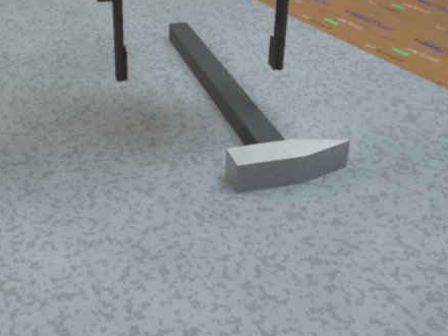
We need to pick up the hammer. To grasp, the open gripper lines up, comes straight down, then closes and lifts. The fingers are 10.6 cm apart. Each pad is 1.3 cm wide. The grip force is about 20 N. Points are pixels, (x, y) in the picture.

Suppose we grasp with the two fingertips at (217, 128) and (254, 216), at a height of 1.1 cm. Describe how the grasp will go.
It's held firmly, and lifts cleanly.
